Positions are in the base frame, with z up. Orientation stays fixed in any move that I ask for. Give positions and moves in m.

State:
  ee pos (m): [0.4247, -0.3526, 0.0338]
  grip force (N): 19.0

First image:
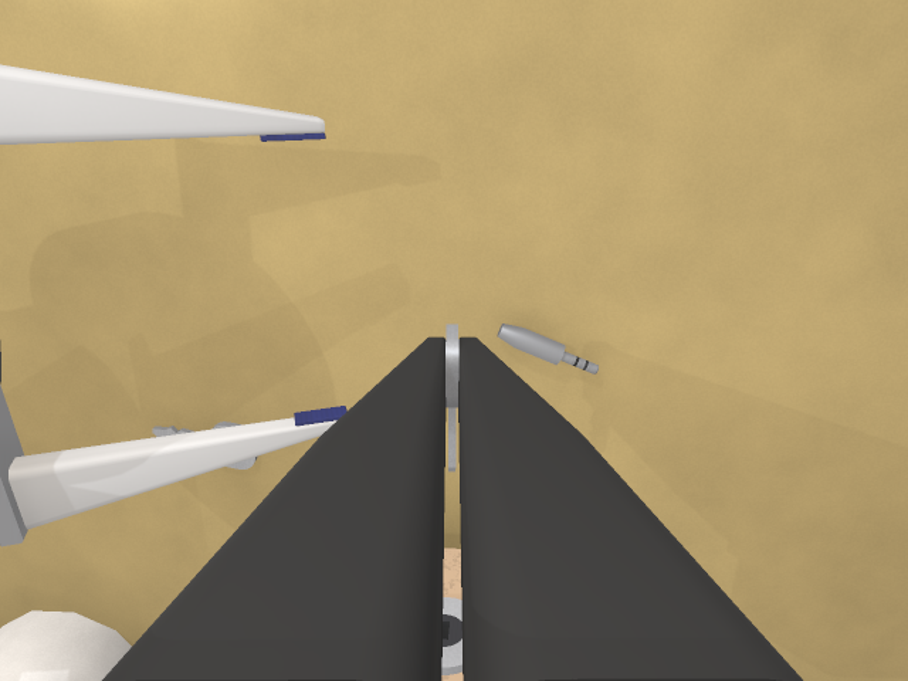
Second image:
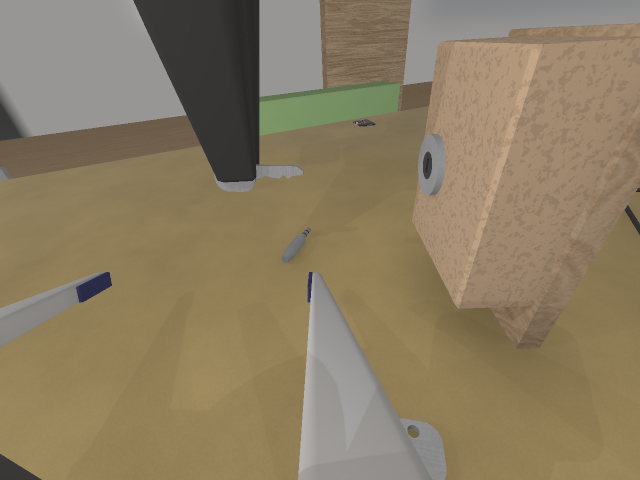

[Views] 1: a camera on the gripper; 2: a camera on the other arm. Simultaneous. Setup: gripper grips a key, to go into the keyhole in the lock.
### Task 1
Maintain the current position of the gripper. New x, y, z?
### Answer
[0.4247, -0.3526, 0.0338]
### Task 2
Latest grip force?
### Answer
19.0 N
